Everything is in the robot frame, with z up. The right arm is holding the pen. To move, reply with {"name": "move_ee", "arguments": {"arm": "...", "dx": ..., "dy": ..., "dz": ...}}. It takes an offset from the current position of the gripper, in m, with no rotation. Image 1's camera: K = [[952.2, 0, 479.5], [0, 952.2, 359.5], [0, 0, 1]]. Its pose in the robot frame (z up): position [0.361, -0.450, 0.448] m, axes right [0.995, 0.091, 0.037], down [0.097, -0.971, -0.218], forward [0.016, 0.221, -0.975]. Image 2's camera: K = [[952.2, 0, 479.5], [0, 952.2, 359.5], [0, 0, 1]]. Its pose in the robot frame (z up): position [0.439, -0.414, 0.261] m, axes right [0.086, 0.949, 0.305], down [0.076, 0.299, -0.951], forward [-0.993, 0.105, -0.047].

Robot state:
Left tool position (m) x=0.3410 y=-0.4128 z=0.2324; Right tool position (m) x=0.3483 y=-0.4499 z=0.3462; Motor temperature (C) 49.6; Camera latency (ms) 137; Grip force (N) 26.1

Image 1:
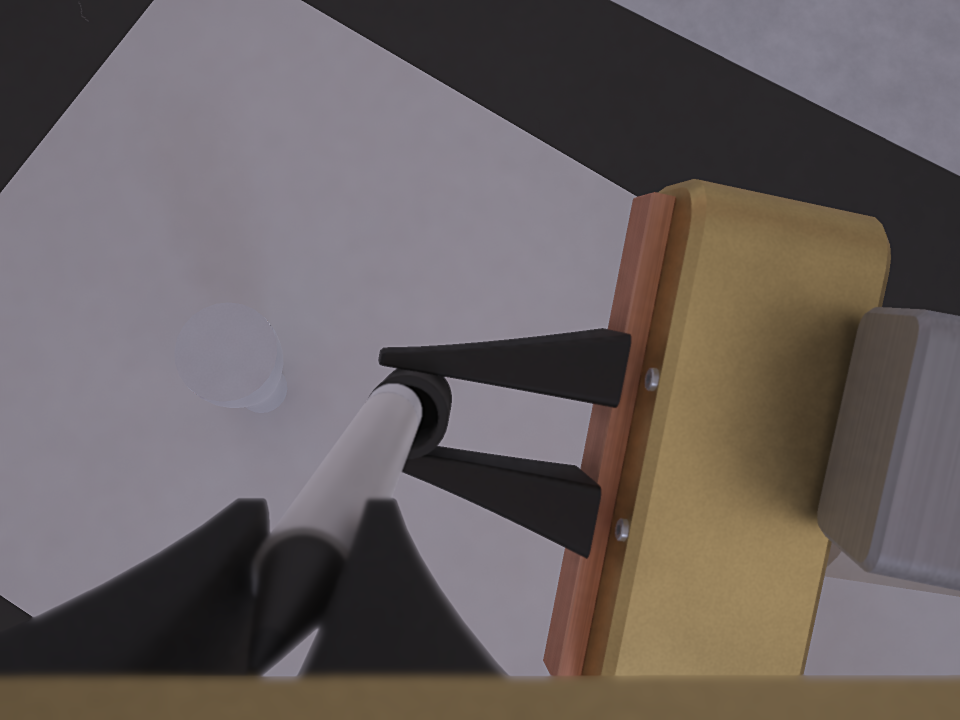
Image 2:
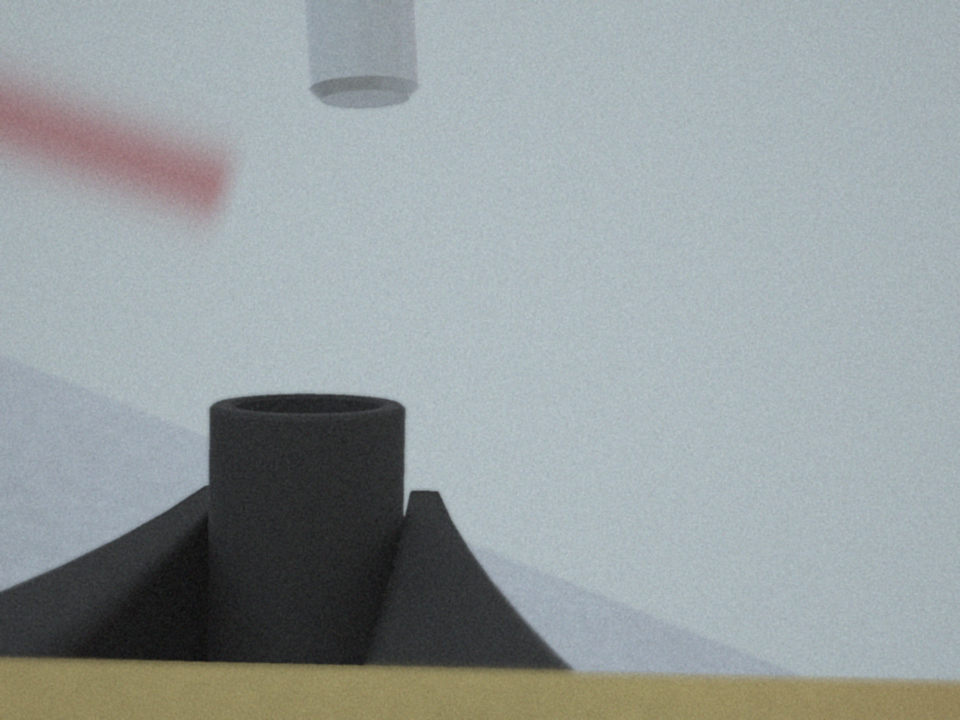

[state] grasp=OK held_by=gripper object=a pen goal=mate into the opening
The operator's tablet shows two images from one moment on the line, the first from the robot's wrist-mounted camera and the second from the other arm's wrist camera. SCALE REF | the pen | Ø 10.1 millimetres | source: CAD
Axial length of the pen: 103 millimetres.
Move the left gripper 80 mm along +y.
{"name": "move_ee", "arguments": {"arm": "left", "dx": 0.0000, "dy": 0.0800, "dz": 0.0000}}
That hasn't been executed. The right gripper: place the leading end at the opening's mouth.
{"name": "move_ee", "arguments": {"arm": "right", "dx": 0.0007, "dy": 0.0034, "dz": -0.0283}}
